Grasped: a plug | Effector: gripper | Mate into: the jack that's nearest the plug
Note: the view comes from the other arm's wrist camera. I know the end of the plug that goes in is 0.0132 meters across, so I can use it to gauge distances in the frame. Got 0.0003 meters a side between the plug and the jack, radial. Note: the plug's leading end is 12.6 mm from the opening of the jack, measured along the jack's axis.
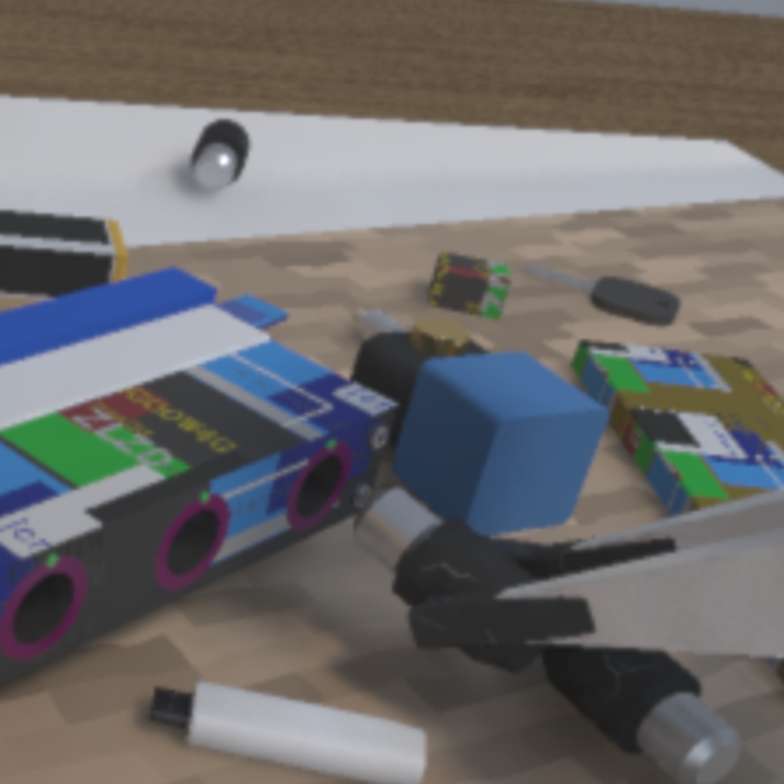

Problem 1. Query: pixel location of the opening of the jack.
[319, 486]
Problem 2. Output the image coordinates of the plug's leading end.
[370, 509]
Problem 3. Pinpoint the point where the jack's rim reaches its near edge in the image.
[304, 478]
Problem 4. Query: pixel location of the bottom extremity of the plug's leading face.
[354, 528]
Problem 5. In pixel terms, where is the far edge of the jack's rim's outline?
[332, 494]
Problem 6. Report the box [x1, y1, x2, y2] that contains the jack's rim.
[295, 455, 342, 517]
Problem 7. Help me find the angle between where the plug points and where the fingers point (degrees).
48 degrees
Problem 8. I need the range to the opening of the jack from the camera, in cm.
29.0 cm
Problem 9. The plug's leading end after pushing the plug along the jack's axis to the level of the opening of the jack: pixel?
[318, 479]
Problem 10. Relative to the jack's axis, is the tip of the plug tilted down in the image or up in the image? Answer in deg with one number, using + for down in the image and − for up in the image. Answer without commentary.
-9
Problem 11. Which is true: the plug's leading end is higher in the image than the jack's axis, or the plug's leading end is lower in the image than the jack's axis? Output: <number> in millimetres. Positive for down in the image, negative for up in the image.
-1.1
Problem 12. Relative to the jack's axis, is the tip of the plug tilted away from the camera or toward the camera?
toward
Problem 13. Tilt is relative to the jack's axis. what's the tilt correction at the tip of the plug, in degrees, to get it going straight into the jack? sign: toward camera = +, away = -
-7°
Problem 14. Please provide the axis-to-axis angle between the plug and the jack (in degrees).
12 degrees
